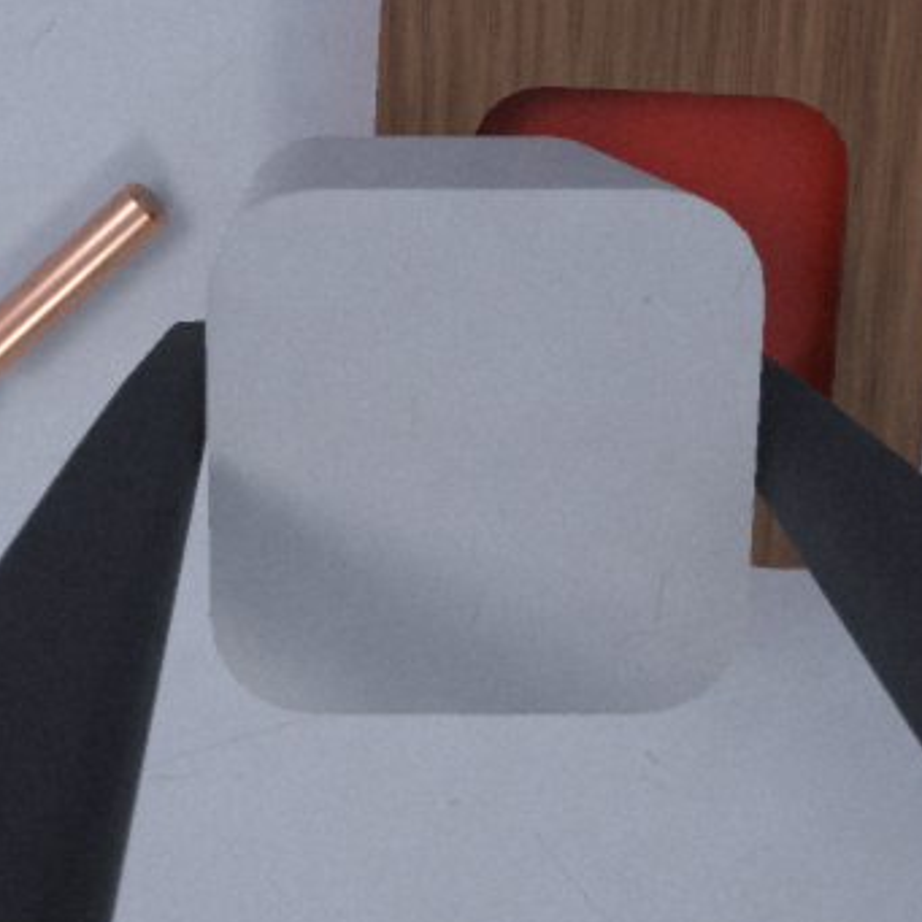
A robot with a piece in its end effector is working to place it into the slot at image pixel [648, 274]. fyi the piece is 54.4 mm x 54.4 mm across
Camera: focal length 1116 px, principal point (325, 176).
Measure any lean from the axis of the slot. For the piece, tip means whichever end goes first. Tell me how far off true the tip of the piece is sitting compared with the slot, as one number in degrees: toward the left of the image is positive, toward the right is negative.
8°
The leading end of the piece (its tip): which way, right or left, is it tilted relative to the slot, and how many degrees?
Left, 8°
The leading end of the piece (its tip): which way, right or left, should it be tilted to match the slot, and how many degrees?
Right, 8°
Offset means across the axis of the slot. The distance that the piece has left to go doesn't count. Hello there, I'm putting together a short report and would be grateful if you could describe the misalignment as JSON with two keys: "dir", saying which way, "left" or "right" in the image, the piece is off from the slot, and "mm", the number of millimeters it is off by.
{"dir": "left", "mm": 31.8}
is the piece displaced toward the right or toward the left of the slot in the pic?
toward the left
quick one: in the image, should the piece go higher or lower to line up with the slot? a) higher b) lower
a
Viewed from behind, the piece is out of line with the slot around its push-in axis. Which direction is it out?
Counterclockwise
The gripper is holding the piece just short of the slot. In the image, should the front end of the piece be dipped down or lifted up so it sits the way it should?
down
